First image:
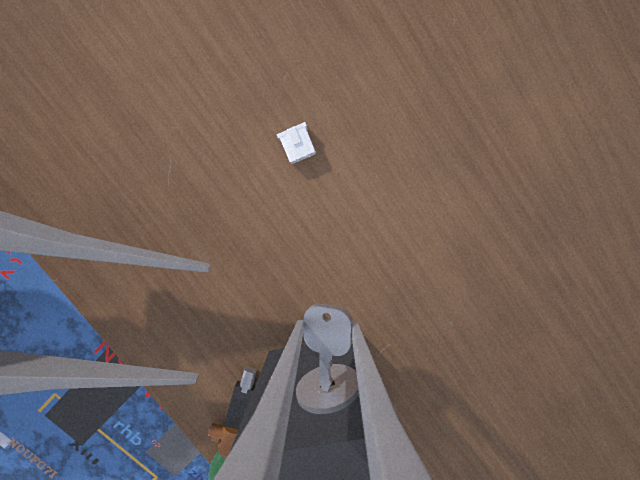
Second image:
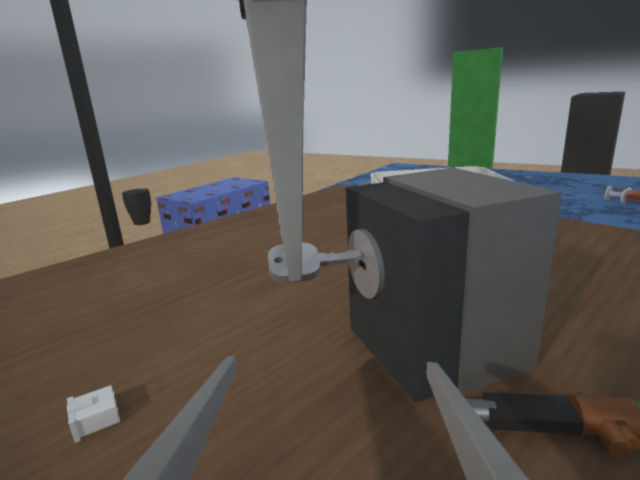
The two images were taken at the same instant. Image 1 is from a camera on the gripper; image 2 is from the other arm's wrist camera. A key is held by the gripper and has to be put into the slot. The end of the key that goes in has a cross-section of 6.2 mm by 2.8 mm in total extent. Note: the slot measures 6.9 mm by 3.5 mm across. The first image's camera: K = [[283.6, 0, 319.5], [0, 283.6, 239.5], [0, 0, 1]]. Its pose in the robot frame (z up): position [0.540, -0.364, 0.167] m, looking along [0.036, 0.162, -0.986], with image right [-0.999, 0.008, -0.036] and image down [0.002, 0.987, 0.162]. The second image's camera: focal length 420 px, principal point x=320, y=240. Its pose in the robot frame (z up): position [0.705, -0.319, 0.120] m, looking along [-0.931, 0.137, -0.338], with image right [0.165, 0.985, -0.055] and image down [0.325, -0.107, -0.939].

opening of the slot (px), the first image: x=327, y=383
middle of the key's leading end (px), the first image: x=326, y=389
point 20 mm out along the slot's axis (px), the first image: x=318, y=345
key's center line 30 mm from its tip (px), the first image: x=327, y=327
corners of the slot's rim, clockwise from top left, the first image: x=320, y=382, x=334, y=380, x=334, y=385, x=320, y=387
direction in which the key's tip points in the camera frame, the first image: [-0.01, 0.99, 0.17]
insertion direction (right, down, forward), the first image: [0.21, 0.97, 0.15]
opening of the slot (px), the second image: x=362, y=264
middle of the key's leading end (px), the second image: x=360, y=255
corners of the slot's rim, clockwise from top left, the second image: x=358, y=257, x=365, y=263, x=365, y=270, x=358, y=265
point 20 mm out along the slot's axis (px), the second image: x=319, y=273
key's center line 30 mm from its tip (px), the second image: x=291, y=262
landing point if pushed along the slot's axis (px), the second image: x=362, y=254
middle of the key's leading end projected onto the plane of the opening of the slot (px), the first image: x=326, y=390

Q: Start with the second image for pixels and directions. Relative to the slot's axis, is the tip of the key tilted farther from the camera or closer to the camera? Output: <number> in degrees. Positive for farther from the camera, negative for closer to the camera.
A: -11.4

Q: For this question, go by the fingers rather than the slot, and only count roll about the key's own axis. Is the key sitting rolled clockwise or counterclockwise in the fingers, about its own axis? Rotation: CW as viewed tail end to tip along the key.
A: clockwise

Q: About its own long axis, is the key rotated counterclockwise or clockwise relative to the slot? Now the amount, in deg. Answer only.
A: clockwise, 17.4°

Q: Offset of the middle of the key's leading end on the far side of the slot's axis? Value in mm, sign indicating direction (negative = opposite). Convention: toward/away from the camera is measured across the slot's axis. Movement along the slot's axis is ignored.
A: -2.1

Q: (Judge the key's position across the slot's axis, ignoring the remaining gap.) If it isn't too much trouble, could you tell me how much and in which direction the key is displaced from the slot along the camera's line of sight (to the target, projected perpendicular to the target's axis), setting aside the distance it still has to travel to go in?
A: 2.1 mm toward the camera

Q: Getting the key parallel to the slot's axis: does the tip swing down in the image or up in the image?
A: up

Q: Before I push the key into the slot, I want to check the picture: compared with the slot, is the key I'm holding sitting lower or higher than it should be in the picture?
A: higher

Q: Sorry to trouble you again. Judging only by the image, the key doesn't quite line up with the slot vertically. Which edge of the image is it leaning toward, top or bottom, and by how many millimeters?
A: Top, 4.0 mm

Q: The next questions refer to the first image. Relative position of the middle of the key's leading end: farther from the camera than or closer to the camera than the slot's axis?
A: closer

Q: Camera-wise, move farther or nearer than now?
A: Farther
